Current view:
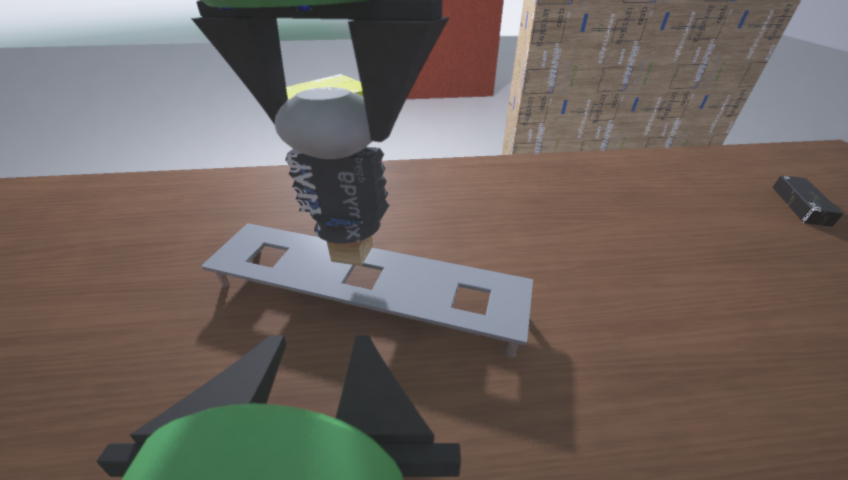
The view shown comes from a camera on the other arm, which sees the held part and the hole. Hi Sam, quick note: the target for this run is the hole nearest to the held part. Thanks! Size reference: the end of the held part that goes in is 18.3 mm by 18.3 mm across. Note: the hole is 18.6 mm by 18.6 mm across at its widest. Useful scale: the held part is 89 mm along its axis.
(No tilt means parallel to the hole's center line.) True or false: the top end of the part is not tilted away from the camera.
False
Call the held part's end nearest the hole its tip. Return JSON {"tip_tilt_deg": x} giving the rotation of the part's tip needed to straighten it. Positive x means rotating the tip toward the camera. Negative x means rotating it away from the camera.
{"tip_tilt_deg": -4}
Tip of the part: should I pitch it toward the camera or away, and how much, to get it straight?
Away, 4°
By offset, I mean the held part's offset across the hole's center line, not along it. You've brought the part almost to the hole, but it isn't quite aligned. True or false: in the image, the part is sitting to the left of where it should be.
True
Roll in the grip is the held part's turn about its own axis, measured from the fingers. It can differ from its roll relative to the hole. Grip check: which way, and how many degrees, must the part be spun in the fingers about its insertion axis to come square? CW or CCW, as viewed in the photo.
CW 11°
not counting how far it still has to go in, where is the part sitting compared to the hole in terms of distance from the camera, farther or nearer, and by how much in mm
farther, 3.9 mm
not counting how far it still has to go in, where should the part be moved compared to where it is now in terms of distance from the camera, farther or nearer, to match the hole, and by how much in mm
nearer, 3.9 mm
